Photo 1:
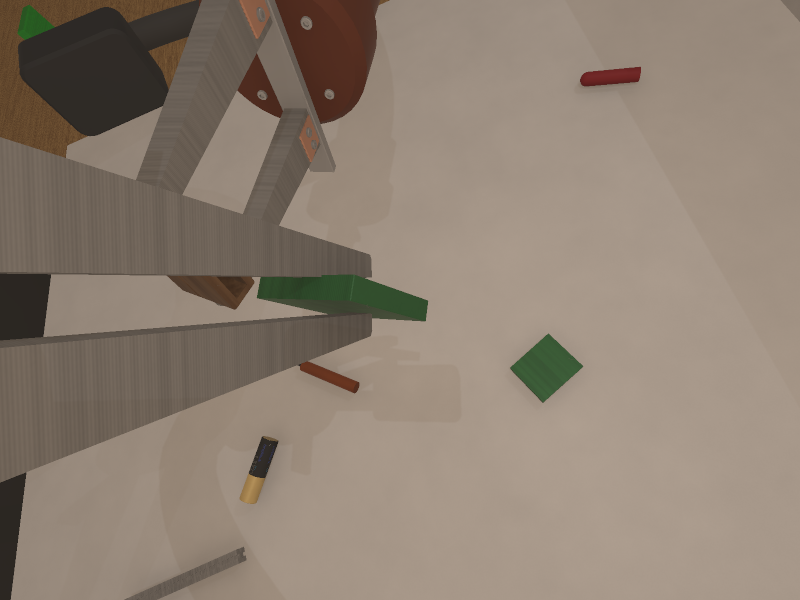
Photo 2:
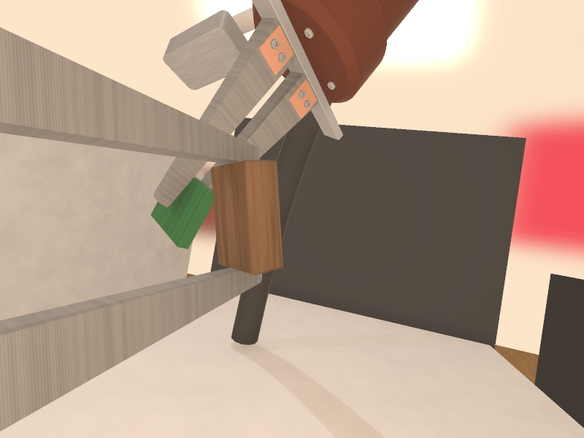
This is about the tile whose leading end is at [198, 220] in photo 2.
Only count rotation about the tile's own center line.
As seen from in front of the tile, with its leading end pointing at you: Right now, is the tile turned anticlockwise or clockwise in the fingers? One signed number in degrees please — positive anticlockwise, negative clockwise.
13

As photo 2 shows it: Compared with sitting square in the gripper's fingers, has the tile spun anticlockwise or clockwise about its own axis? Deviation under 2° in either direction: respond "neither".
Anticlockwise

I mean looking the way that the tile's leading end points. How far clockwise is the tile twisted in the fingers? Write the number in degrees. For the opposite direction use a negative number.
13
